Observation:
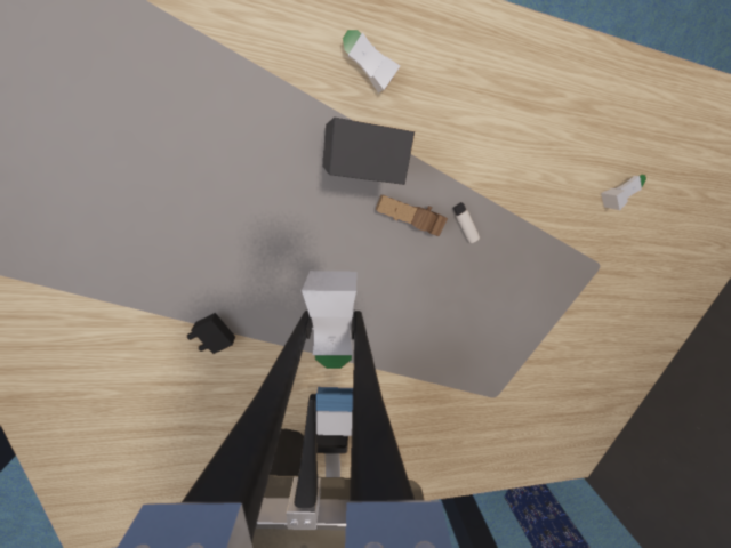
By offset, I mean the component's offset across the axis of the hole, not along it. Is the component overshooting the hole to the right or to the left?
left

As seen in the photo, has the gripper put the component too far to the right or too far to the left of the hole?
It has put it too far to the left.

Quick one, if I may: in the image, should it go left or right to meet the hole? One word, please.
right

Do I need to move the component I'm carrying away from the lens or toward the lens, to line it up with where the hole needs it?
I need to move it away from the lens.
